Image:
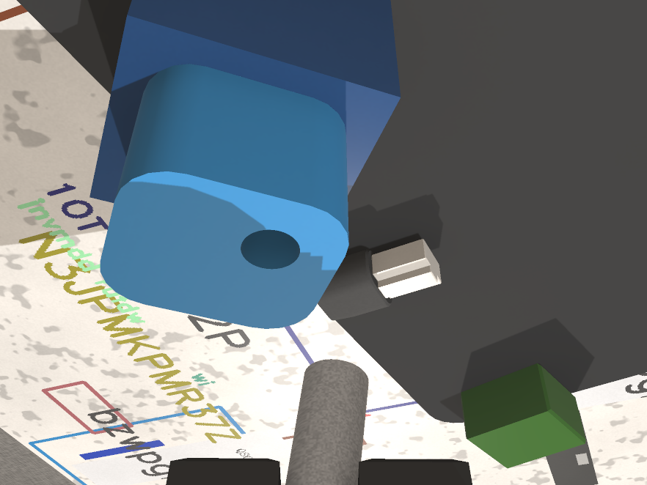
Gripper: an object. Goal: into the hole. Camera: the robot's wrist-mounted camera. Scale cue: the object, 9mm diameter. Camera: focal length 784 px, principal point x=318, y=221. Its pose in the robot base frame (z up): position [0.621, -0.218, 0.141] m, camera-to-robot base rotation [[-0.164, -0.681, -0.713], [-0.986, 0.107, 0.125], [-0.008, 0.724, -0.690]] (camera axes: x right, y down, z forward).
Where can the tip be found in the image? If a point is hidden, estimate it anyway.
x=336, y=379
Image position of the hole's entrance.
x=270, y=249
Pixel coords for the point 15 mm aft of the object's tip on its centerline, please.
x=322, y=478
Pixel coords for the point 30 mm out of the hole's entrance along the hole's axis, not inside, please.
x=258, y=419
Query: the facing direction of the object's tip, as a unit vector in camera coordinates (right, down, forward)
[0.13, -0.68, 0.72]
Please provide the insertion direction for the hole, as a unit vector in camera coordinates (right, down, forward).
[0.01, -0.72, 0.69]
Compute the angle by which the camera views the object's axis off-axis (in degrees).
55°
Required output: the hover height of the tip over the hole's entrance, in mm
24 mm
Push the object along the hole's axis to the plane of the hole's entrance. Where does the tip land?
x=335, y=250
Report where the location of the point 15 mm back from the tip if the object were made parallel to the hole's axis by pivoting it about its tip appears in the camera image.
x=337, y=482
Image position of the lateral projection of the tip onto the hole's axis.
x=261, y=378
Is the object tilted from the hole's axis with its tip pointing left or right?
Right
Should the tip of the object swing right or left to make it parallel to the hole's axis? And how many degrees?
Left, 7°
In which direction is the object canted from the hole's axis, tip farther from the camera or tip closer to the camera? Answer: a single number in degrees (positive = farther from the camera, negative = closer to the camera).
3
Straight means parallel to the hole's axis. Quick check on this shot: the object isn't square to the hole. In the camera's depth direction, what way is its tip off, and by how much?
Away from the camera, 3°
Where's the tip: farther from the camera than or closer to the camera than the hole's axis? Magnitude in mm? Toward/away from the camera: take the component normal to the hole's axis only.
0 mm
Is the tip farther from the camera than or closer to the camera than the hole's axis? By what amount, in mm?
0 mm
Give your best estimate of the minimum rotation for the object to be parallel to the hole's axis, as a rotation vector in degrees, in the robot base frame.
[6, -4, 0]
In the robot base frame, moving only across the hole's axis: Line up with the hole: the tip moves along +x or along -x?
+x
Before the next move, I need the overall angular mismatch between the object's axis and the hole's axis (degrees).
7°
